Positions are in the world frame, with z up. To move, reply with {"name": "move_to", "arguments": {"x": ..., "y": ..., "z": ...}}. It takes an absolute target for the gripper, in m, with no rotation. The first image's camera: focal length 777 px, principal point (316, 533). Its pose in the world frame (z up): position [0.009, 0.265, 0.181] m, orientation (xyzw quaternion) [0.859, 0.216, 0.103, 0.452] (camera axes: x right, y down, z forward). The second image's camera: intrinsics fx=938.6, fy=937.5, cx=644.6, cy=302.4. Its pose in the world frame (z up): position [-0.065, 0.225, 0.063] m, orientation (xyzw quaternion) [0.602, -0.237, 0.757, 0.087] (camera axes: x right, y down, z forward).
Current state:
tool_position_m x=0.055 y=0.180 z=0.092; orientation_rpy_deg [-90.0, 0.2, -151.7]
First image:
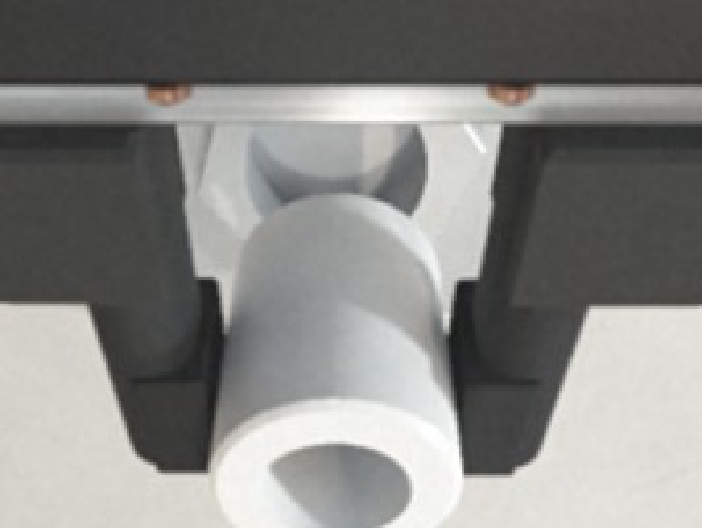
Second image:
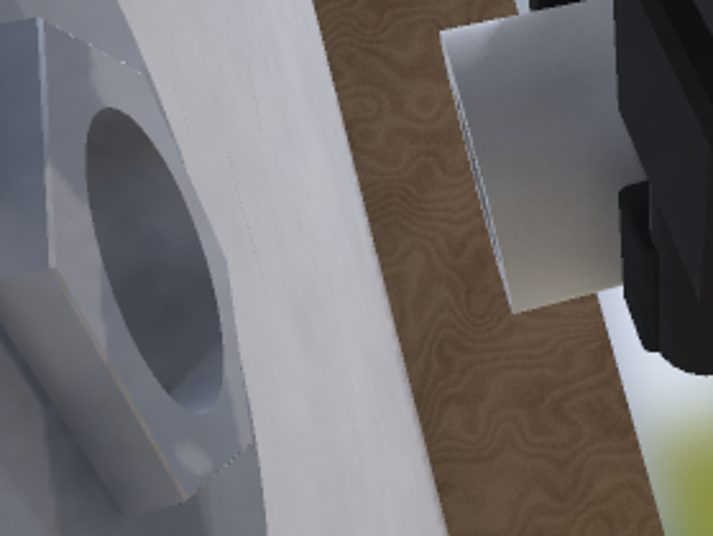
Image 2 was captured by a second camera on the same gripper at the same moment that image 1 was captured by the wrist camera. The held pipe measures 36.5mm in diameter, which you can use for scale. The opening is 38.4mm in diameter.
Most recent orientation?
[-90.0, 0.2, -151.7]
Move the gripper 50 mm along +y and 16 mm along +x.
{"name": "move_to", "arguments": {"x": 0.071, "y": 0.230, "z": 0.092}}
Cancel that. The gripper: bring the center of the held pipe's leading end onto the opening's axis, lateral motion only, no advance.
{"name": "move_to", "arguments": {"x": 0.056, "y": 0.178, "z": 0.092}}
